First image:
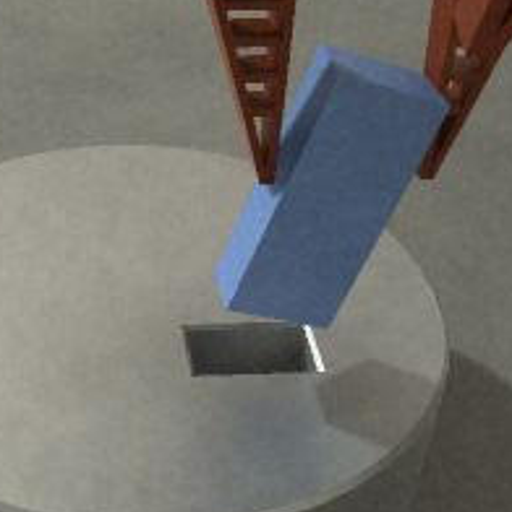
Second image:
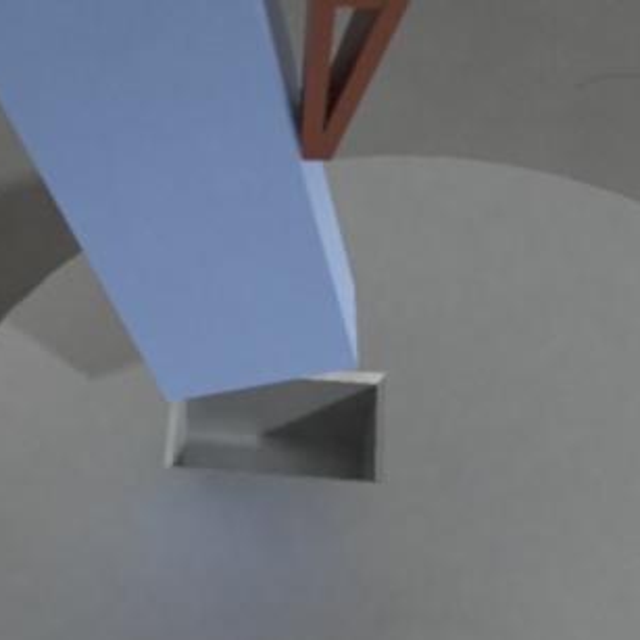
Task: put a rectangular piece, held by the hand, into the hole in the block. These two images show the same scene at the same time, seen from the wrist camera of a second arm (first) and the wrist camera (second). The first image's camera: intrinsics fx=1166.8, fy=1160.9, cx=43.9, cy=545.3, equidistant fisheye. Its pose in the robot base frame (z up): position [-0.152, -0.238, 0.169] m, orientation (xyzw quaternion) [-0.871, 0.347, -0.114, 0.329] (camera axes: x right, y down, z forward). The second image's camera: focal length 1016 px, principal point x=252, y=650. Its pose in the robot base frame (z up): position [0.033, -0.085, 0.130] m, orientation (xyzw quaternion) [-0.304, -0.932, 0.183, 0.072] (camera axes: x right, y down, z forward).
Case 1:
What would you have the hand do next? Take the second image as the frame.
Tilt the rectangular piece's rear end 17° right, pivoting on its lower end. Roll it 4° clockwise, as seen from its rear end. Shift the rectangular piece 2 mm right. Then guide it straight in.
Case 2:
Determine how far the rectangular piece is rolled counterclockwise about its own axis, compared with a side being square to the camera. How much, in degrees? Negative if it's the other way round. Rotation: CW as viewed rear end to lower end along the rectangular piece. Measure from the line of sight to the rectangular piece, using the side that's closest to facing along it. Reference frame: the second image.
-17
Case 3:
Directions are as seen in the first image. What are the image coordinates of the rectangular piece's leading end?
x=271, y=301
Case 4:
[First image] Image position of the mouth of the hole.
x=251, y=347
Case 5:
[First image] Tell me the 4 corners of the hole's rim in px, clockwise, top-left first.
x=185, y=327, x=304, y=324, x=319, y=369, x=195, y=373
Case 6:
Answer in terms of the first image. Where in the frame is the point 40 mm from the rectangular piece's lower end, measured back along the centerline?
x=363, y=118
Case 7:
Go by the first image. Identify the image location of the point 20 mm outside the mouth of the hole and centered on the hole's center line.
x=261, y=260
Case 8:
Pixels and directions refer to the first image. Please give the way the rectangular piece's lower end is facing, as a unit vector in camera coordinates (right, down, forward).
[-0.27, 0.63, 0.73]
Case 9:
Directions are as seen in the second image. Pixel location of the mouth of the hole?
x=277, y=419
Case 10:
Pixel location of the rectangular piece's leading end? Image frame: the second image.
x=260, y=345
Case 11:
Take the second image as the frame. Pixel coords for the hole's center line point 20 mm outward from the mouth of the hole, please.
x=286, y=297
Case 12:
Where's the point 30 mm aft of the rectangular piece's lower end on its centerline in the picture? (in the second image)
x=160, y=94
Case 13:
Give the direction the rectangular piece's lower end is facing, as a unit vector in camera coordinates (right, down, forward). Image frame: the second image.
[0.27, 0.40, 0.87]
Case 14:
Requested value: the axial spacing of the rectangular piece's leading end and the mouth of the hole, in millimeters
12 mm
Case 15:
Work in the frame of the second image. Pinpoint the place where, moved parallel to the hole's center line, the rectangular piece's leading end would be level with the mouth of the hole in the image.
x=257, y=411
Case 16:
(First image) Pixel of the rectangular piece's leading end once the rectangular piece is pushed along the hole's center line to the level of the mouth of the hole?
x=264, y=350
